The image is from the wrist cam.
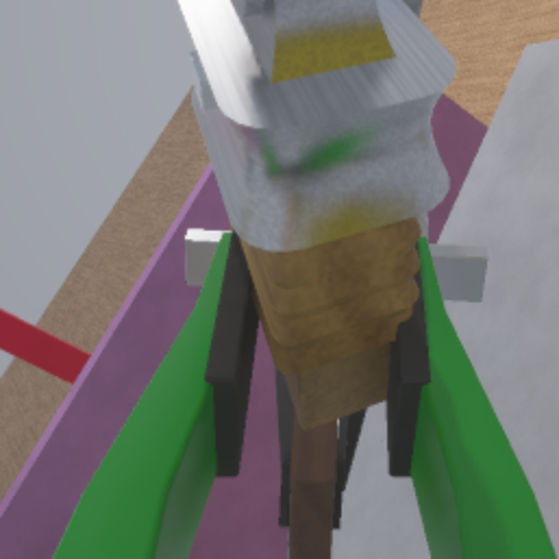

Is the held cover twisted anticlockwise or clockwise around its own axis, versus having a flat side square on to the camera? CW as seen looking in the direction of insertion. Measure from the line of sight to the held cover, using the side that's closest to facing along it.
Anticlockwise
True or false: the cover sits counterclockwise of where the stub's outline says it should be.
True.
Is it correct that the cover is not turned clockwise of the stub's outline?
Yes
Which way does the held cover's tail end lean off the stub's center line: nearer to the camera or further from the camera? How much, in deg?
0°
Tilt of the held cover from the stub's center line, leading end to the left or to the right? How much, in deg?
Right, 4°
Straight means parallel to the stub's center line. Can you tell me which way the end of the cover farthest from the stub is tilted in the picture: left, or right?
Left
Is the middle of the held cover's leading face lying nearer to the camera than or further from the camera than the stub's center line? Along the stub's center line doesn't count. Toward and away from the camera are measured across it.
Nearer
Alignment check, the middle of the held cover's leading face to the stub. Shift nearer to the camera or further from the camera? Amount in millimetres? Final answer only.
Further, 4 mm
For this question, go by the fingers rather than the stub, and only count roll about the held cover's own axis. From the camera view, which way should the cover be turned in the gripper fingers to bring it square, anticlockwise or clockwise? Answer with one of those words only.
clockwise
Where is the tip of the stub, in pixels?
[315, 425]
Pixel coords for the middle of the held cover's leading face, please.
[320, 345]
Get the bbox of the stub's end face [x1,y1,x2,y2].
[290, 376, 338, 481]
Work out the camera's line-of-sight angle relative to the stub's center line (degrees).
34°
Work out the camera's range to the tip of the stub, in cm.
19.7 cm
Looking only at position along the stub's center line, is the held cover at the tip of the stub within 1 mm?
No
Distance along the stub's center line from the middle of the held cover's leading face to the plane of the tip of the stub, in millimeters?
31 mm
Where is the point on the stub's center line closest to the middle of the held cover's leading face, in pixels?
[319, 329]
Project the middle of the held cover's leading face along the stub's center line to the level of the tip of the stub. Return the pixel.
[316, 442]
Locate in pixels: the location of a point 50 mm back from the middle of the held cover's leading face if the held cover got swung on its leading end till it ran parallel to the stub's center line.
[330, 141]
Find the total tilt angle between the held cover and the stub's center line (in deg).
4°
